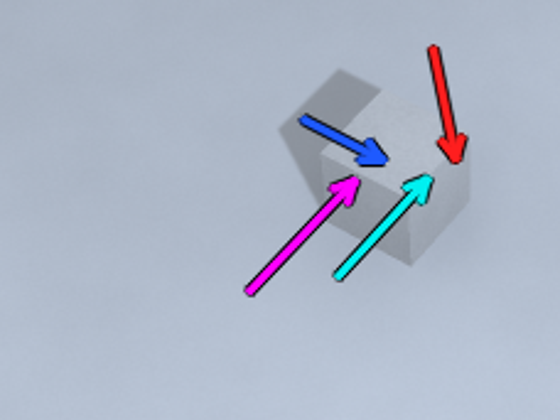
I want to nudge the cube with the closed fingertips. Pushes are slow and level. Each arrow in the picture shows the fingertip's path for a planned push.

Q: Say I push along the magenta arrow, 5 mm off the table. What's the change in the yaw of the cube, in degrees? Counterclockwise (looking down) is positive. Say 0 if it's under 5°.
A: -27
